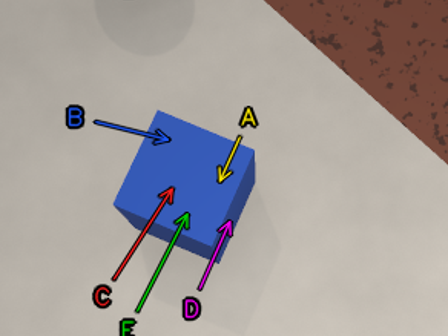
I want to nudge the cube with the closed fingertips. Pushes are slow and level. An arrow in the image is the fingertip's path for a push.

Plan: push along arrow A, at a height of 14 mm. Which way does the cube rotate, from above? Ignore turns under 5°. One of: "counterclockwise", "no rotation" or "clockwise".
clockwise
